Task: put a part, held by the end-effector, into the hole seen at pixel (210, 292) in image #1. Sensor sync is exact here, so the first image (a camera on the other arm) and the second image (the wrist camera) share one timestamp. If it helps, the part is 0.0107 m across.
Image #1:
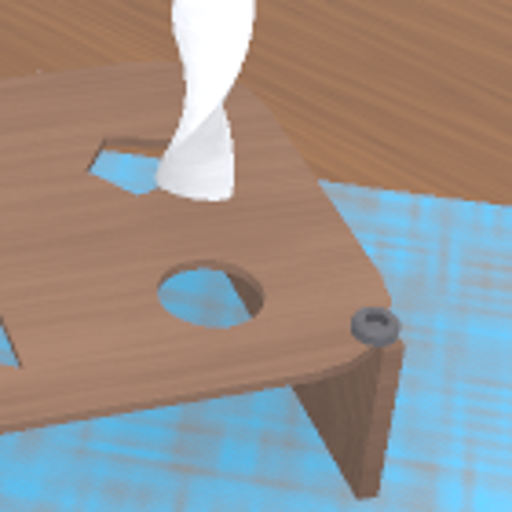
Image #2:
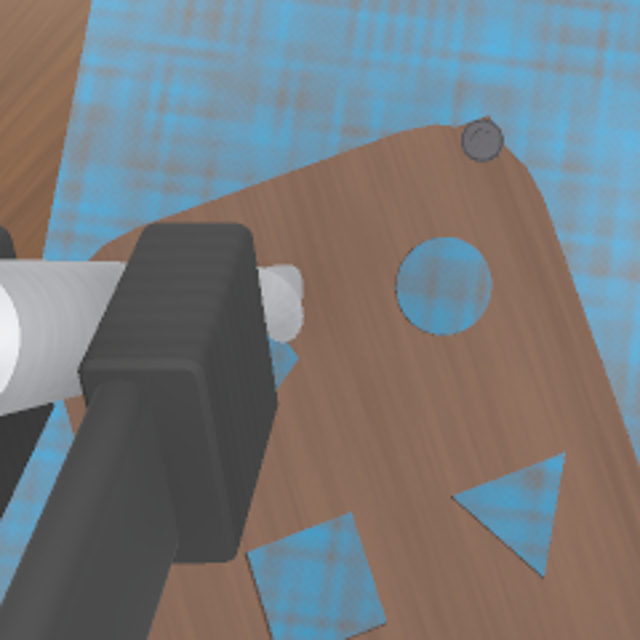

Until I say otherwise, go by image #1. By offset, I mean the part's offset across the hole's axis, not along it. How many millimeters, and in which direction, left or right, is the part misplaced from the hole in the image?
3.6 mm, left
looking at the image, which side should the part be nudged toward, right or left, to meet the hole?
right
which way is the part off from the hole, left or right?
left
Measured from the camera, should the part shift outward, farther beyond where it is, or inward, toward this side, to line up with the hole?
Inward
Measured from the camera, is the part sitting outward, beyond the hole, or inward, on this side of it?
Outward
